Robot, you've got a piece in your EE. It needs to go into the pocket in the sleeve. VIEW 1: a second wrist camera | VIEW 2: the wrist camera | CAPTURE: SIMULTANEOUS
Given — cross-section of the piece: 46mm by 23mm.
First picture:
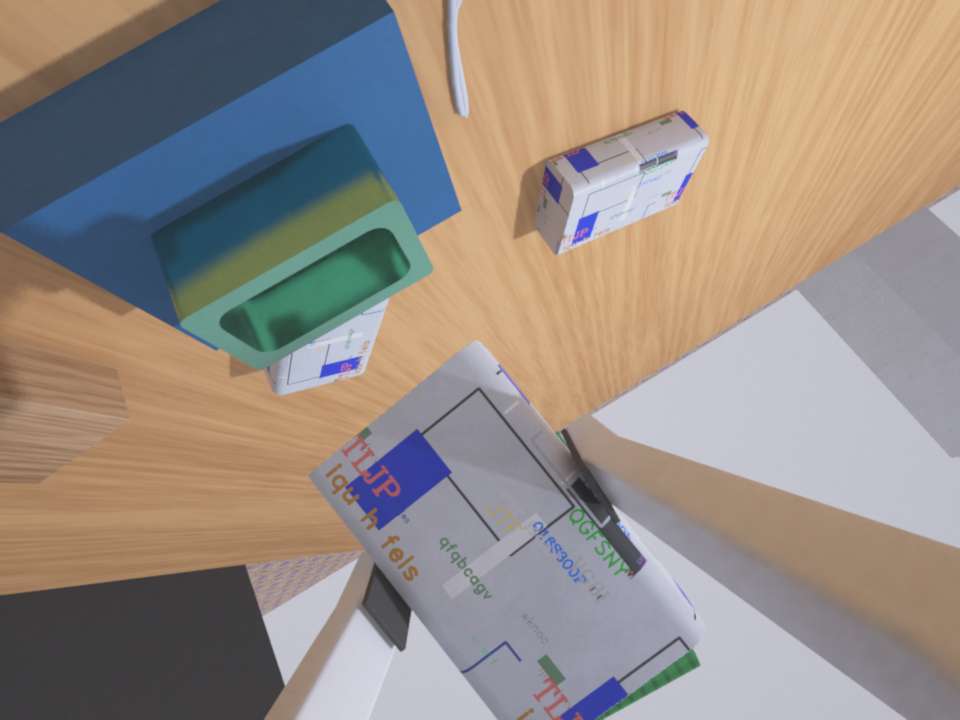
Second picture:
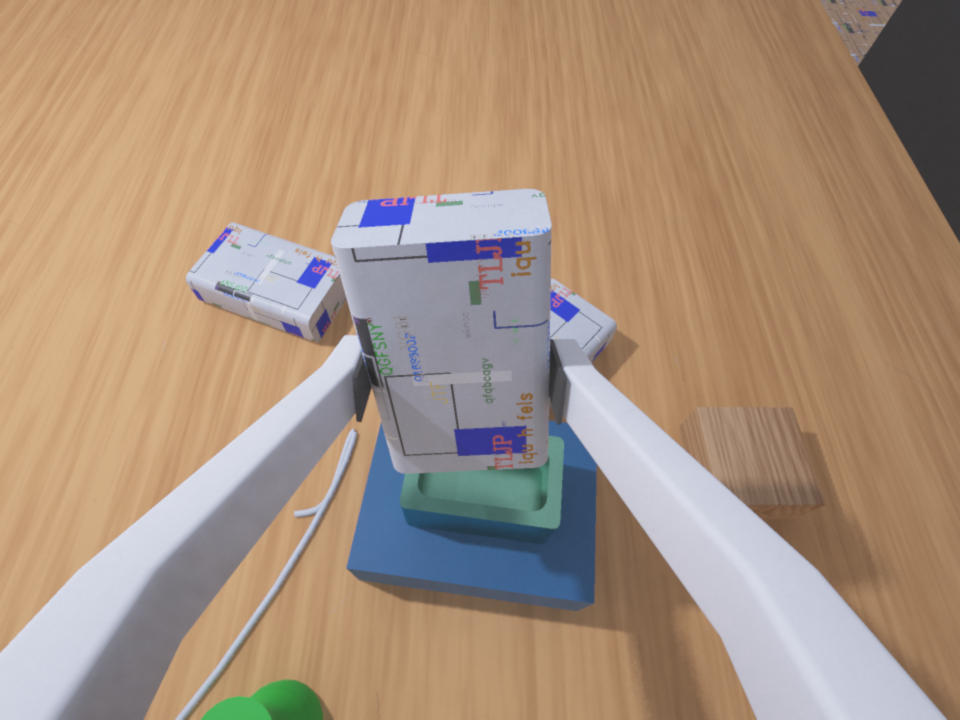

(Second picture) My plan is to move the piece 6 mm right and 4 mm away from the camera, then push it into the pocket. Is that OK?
No. Tilt the piece's back end 9 deg right and 19 deg towards the camera, pivoting on its tip. Roll it 8 deg clockwise, as seen from its back end. Then make that move, and guide it straight in.

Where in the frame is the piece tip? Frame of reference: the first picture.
(399, 405)

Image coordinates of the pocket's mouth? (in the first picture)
(321, 294)

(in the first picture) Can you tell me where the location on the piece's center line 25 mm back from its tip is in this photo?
(468, 493)

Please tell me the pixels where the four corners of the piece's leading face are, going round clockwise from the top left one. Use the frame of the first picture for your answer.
(301, 480), (473, 339), (482, 341), (339, 458)

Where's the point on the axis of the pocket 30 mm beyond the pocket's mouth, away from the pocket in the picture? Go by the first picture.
(366, 389)

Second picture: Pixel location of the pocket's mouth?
(484, 471)

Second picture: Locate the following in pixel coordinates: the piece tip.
(470, 440)

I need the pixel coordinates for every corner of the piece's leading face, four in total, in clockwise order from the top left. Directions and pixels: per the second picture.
(400, 417), (542, 409), (549, 467), (391, 474)

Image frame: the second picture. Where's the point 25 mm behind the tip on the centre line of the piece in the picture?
(463, 380)

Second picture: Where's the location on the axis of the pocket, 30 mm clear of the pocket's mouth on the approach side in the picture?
(489, 441)

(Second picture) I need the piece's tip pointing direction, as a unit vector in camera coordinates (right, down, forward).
[0.07, 0.76, 0.65]

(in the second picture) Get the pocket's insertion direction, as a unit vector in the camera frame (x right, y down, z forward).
[-0.04, 0.50, 0.87]

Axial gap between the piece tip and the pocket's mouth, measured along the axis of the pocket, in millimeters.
39 mm

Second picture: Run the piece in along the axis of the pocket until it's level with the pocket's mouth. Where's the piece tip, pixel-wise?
(467, 479)

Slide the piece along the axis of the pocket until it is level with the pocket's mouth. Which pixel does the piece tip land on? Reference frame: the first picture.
(334, 275)
